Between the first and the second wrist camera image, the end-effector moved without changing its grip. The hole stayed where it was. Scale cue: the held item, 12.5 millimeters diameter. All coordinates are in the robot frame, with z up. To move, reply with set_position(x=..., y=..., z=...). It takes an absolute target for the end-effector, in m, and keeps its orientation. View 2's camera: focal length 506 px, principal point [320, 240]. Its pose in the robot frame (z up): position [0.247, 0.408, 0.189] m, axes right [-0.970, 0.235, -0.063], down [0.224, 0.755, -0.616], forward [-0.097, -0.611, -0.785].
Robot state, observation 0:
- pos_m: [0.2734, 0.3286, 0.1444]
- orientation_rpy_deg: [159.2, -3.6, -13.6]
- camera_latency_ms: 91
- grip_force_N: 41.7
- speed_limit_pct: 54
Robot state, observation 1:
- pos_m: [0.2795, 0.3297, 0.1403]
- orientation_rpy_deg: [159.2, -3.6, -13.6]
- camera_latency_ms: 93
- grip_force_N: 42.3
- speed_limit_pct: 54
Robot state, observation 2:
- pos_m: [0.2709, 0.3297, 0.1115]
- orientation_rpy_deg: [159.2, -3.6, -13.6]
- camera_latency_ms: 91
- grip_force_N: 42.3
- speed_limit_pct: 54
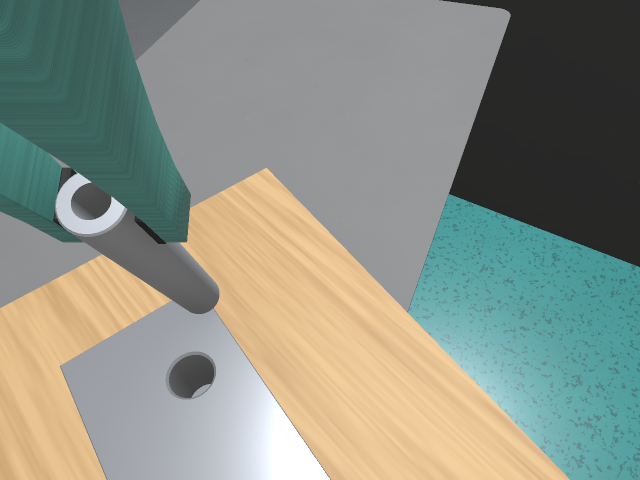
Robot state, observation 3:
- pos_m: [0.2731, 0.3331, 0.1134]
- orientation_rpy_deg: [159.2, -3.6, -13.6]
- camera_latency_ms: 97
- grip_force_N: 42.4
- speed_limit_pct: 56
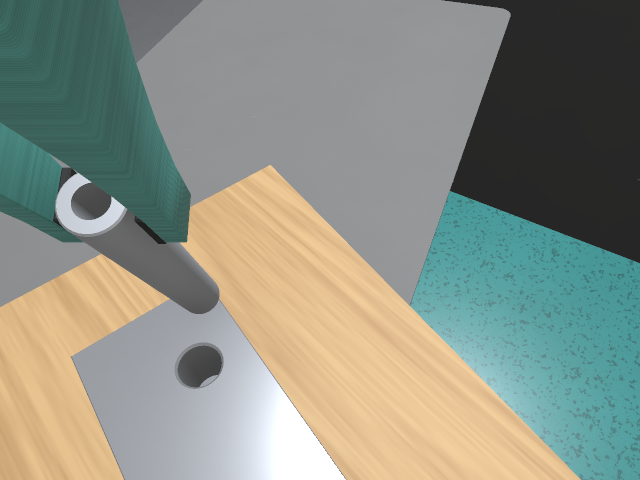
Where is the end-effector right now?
[0.2731, 0.3331, 0.1134]

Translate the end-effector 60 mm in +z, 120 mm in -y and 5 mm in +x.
set_position(x=0.2781, y=0.2131, z=0.1734)
